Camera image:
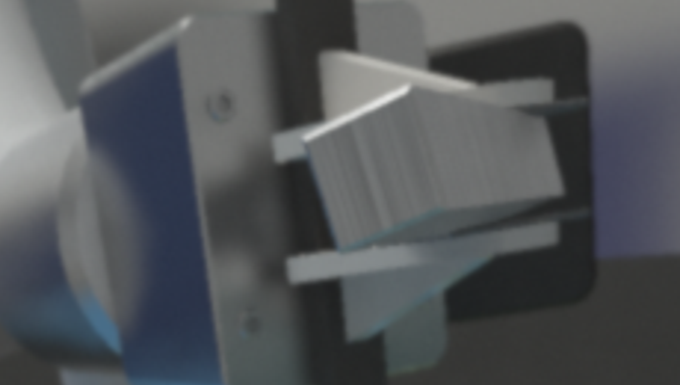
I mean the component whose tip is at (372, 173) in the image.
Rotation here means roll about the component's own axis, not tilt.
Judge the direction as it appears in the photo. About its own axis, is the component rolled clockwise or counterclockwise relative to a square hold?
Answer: counterclockwise
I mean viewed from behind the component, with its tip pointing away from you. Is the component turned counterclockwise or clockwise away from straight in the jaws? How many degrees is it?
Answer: clockwise, 13.2 degrees
